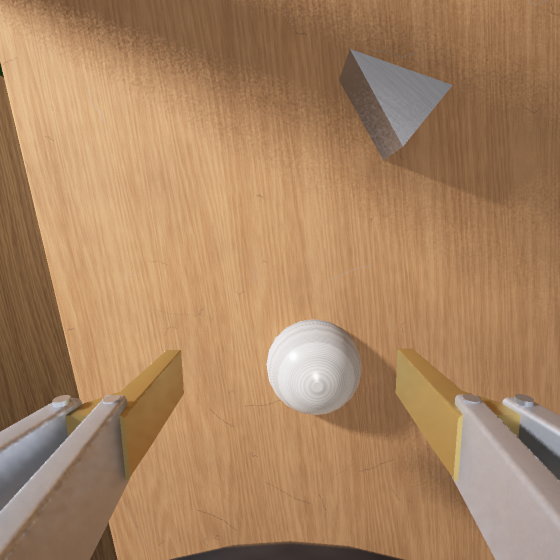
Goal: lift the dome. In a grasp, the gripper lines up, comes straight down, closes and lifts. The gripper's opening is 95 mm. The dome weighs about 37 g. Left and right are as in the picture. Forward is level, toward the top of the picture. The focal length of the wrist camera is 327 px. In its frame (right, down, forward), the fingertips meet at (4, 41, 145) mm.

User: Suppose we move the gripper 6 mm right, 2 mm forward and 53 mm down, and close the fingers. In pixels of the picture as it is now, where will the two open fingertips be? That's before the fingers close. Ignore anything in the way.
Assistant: (220, 331) and (378, 330)

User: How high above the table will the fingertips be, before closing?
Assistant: 15 mm

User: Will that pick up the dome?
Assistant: No
